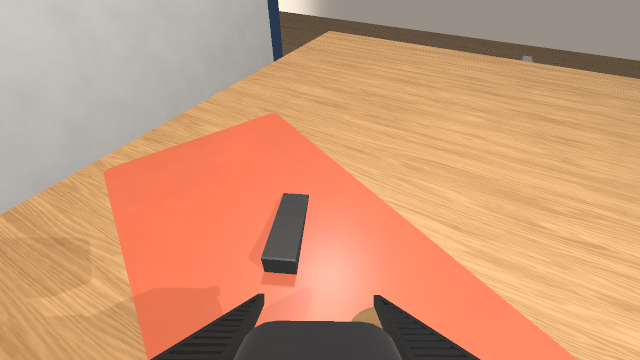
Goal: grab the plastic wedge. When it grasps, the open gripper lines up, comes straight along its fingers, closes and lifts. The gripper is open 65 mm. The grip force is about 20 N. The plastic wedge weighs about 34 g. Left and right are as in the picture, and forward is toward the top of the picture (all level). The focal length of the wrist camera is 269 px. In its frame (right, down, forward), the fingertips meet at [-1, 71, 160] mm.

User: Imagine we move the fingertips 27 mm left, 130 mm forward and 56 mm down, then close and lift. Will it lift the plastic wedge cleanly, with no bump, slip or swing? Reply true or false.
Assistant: false

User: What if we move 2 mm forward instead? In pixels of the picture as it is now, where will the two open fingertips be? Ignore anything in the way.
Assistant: [265, 295] and [373, 297]

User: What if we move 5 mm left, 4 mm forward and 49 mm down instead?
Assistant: [267, 321] and [355, 322]

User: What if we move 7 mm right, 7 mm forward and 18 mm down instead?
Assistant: [280, 300] and [379, 301]

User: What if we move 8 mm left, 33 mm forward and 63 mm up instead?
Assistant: [243, 185] and [366, 186]

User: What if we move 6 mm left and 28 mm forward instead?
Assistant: [261, 257] and [357, 258]

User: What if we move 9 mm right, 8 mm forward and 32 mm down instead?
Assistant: [284, 307] and [377, 308]

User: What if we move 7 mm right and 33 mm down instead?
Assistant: [281, 319] and [376, 320]
